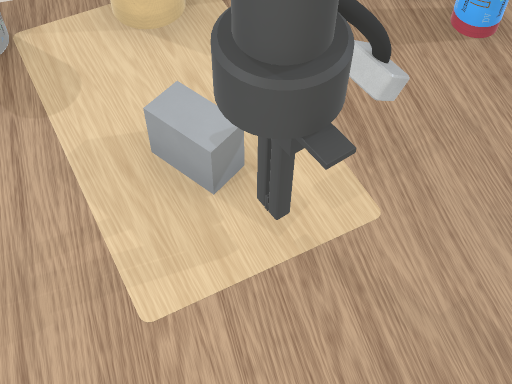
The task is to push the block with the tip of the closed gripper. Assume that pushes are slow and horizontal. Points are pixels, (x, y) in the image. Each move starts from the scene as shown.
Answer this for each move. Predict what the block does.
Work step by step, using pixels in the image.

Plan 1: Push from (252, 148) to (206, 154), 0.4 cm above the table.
Center of mass: (195, 137)
Looking along the push, its line passes 0.1 cm right of the center of mass.
The fingertip meets that side 42° from head-on, so it slides along it, and the force ends up left of the center of mass.
That turns it clockwise.
Answer: It slides, and turns clockwise by about 15° (seen from above).

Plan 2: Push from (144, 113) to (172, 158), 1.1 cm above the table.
Center of mass: (195, 137)
Looking along the push, its line passes 2.2 cm right of the center of mass.
Pushing on the right turns it counterclockwise.
Answer: It slides, and turns counterclockwise by about 30° (seen from above).

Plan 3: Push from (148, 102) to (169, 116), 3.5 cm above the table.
Center of mass: (195, 137)
Looking along the push, its line passes 0.1 cm left of the center of mass.
That leaves almost no lever to turn it.
Answer: It slides along with almost no turn.

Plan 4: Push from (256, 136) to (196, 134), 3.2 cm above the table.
Center of mass: (195, 137)
Looking along the push, its line passes 0.2 cm right of the center of mass.
The fingertip meets that side 53° from head-on, so it slides along it, and the force ends up left of the center of mass.
That turns it clockwise.
Answer: It slides, and turns clockwise by about 15° (seen from above).

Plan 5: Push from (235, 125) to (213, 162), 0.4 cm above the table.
Center of mass: (195, 137)
Looking along the push, its line passes 1.7 cm left of the center of mass.
Pushing on the left turns it clockwise.
Answer: It slides, and turns clockwise by about 25° (seen from above).

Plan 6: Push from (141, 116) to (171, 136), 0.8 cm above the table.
Center of mass: (195, 137)
The line of the push goes through the center of mass.
That leaves almost no lever to turn it.
Answer: It slides along with almost no turn.

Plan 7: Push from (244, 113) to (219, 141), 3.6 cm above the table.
Center of mass: (195, 137)
Looking along the push, its line passes 2.2 cm left of the center of mass.
Pushing on the left turns it clockwise.
Answer: It slides, and turns clockwise by about 25° (seen from above).

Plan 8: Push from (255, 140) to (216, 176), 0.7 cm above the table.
Center of mass: (195, 137)
Looking along the push, its line passes 3.0 cm left of the center of mass.
Pushing on the left turns it clockwise.
Answer: It slides, and turns clockwise by about 40° (seen from above).
